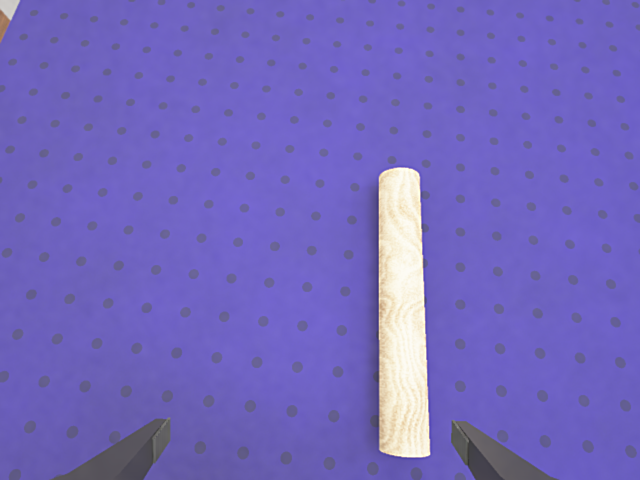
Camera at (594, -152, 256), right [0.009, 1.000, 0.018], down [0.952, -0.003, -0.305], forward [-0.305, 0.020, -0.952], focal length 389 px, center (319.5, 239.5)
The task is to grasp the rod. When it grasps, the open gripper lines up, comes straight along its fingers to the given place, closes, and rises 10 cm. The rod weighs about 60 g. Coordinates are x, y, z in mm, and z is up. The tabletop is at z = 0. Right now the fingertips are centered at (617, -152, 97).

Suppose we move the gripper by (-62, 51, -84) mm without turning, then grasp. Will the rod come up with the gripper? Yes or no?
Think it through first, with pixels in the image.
Open fingertips: (310, 298) and (475, 300)
Their height above the table: 13 mm
Way in: clear.
The fingers overlap it by 17 mm from their tips.
Width at the pads: 26 mm
Once gripped, the pads press on it head-on.
Weight: about 60 g
Center of mass: (401, 299)
The pads can hold that.
Answer: Yes

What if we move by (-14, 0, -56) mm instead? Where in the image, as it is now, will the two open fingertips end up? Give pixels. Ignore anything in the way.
(211, 381) and (411, 383)

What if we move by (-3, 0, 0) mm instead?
(172, 420) and (450, 423)

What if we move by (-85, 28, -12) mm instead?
(259, 223) and (480, 226)

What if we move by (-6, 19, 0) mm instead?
(223, 410) and (499, 412)
